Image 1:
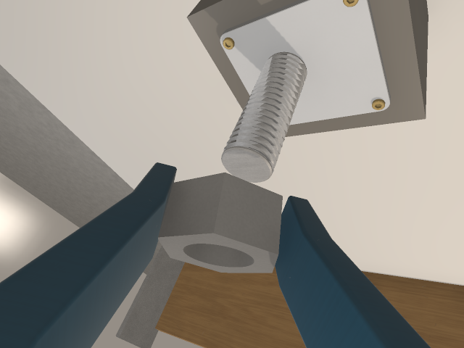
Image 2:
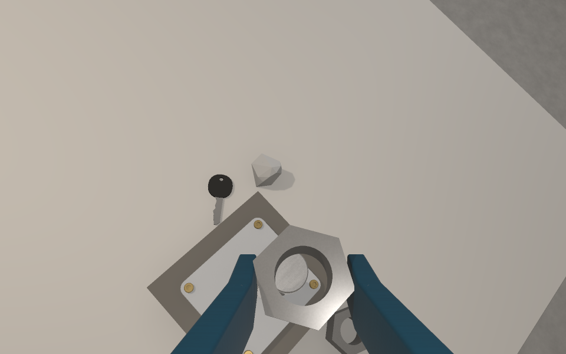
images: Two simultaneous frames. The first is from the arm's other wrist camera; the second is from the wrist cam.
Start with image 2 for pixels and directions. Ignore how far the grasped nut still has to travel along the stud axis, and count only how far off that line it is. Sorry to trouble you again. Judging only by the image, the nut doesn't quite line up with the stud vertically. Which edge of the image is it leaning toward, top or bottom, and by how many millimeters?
Bottom, 7 mm
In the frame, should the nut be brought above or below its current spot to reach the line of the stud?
Above
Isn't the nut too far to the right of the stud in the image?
Yes
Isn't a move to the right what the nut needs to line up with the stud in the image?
No
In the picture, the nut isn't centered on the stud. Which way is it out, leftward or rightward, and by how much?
Rightward, 1 mm
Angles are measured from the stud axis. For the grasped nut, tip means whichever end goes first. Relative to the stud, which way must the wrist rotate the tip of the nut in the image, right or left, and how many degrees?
Left, 12 degrees
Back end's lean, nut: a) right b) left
b
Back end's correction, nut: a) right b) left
a
